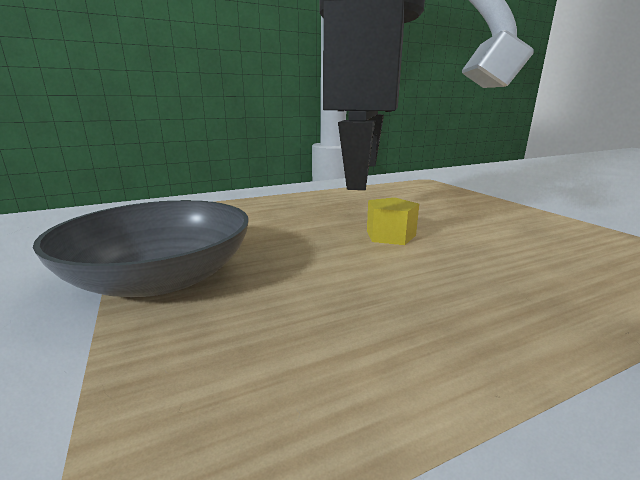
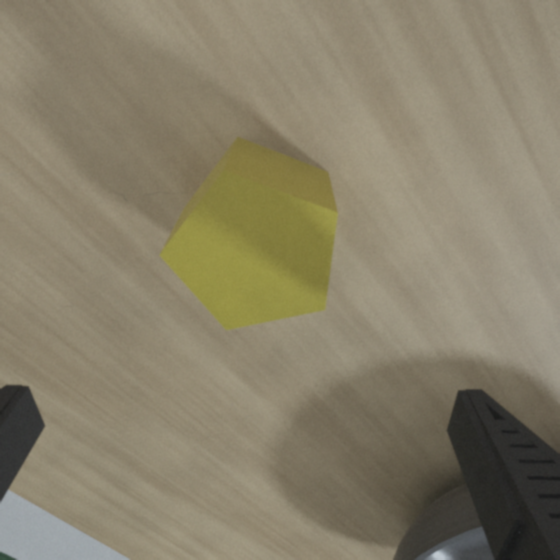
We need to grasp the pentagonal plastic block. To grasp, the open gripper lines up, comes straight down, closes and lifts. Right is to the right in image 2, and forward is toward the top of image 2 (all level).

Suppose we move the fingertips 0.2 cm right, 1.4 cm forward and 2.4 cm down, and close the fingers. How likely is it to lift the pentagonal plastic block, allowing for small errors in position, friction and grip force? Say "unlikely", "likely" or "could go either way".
could go either way

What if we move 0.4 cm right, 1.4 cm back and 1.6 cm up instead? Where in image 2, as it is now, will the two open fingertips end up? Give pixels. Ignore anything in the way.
(40, 512) and (484, 519)
